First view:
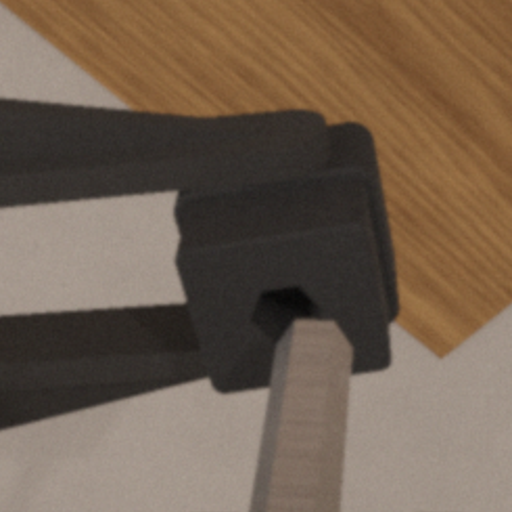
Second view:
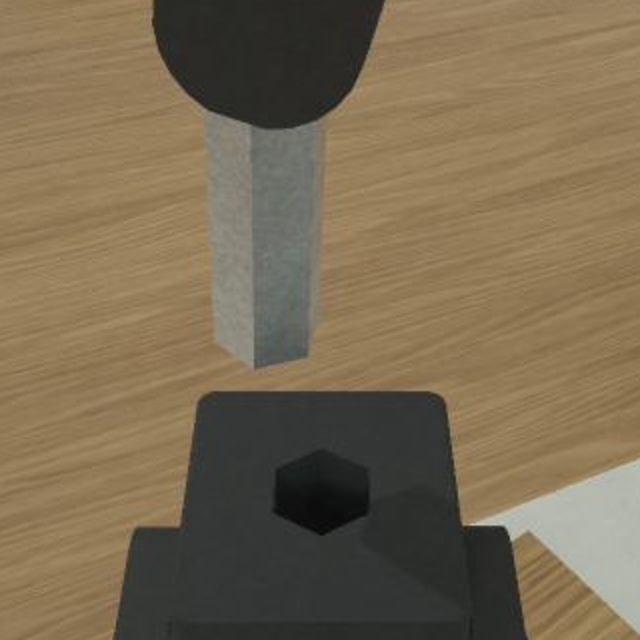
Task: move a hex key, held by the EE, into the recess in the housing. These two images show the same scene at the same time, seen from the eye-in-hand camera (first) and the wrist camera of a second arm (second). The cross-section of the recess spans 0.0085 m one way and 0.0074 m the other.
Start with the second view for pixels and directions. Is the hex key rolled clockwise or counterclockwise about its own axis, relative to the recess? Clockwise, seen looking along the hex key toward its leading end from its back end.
clockwise
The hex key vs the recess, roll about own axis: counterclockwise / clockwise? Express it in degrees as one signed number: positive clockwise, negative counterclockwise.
10.8
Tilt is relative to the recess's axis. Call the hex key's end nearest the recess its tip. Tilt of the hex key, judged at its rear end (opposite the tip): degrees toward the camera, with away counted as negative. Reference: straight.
4.1°
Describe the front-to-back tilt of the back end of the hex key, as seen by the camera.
Leaning toward the camera
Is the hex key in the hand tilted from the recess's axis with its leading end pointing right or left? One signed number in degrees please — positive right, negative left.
-1.5
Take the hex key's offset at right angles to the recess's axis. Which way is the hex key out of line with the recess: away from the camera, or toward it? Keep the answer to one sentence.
It is out of line away from the camera.
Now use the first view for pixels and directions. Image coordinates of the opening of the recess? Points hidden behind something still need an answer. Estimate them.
(286, 314)
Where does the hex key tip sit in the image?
(315, 343)
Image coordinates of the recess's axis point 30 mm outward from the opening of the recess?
(274, 505)
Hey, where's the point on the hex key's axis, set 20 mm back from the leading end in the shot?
(297, 487)
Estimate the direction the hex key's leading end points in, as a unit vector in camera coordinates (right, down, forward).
[0.05, -0.52, 0.85]
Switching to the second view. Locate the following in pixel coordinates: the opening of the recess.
(321, 490)
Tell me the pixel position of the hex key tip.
(267, 334)
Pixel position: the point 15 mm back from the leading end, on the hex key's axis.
(267, 169)
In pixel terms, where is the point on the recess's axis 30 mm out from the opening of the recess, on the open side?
(323, 155)
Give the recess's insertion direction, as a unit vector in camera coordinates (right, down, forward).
[-0.02, 0.82, 0.57]
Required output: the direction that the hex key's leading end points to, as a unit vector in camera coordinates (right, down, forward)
[-0.05, 0.78, 0.63]
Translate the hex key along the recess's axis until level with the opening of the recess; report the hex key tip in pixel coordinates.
(271, 447)
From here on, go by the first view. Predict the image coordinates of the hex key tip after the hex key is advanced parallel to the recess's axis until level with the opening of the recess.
(316, 280)
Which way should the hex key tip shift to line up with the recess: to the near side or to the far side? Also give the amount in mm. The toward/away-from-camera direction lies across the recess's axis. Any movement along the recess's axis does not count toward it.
far side, 5 mm
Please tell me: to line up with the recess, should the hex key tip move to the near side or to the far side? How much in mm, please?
far side, 5 mm
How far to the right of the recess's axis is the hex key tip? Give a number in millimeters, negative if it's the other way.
3
